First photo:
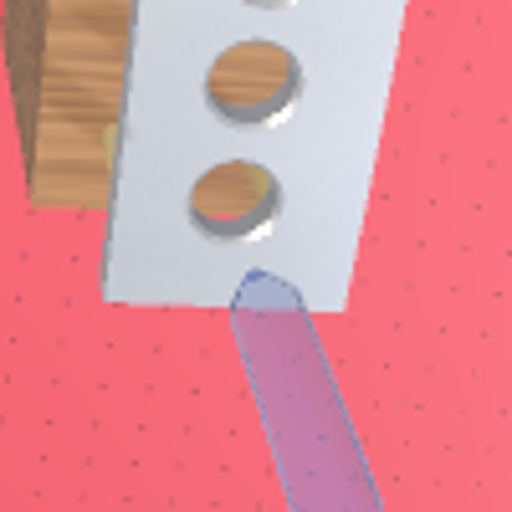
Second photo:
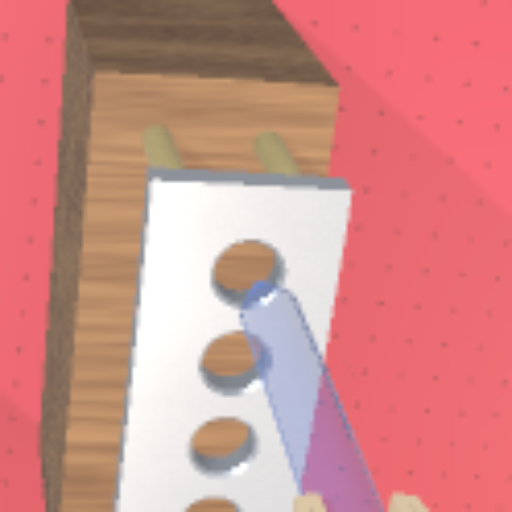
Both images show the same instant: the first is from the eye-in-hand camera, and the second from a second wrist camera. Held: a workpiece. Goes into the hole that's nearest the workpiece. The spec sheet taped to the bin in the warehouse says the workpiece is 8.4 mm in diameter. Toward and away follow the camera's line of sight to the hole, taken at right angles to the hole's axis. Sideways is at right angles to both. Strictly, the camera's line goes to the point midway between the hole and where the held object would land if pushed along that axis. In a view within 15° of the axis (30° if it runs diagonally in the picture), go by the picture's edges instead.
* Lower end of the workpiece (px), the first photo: (254, 276)
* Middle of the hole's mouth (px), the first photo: (234, 203)
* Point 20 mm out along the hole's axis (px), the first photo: (267, 295)
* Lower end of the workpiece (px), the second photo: (259, 286)
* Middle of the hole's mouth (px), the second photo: (248, 274)
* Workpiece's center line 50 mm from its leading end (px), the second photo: (341, 503)
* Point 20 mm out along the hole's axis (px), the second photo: (274, 338)
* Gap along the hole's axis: 1.08 cm
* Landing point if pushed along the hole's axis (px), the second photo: (245, 254)
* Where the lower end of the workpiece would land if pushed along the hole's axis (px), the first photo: (237, 228)

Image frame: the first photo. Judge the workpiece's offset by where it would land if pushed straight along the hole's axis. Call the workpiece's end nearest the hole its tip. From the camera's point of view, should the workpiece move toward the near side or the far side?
Toward the near side.

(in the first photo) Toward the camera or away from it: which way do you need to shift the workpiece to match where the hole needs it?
Toward

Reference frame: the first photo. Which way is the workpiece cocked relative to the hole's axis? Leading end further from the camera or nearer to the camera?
Further
